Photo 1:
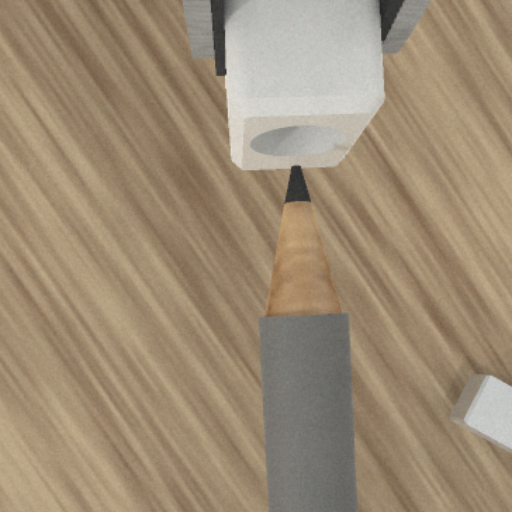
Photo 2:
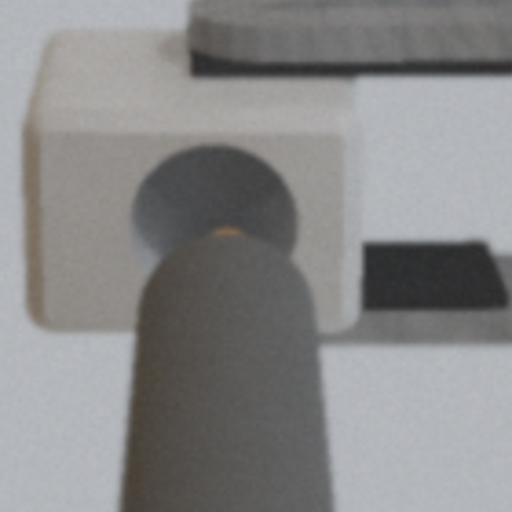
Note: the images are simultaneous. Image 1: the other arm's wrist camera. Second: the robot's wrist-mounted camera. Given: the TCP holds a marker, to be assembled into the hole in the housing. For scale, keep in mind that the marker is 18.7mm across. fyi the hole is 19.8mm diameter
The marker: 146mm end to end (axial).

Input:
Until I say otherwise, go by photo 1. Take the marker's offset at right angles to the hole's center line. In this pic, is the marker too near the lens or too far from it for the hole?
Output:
Too near

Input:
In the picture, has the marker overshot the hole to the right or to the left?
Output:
It has overshot to the left.

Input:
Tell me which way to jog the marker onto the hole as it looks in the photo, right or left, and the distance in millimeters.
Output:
Right, 1 millimeter

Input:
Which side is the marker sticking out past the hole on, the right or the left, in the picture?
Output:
left
